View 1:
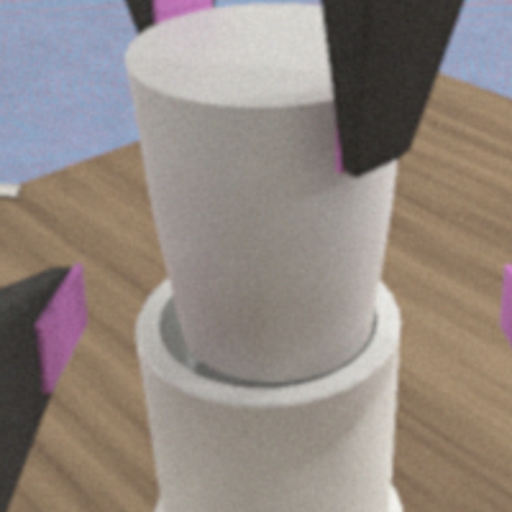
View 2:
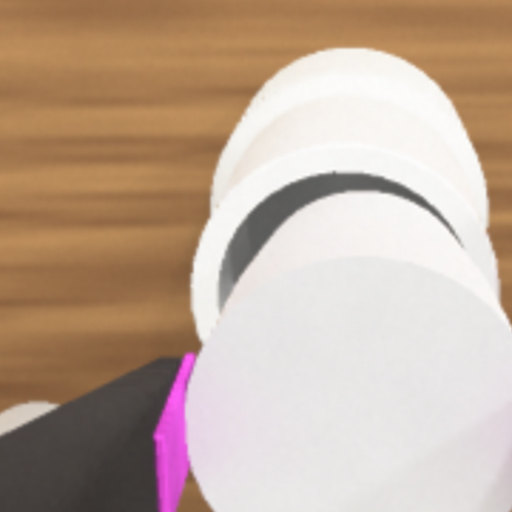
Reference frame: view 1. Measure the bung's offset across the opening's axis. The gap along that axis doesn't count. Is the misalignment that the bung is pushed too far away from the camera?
No
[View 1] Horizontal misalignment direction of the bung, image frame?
right
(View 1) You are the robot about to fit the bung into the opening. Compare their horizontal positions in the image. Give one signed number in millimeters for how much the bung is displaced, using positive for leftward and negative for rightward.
-1.3 mm
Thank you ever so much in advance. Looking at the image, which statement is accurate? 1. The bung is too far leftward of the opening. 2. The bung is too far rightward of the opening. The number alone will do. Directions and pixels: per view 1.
2
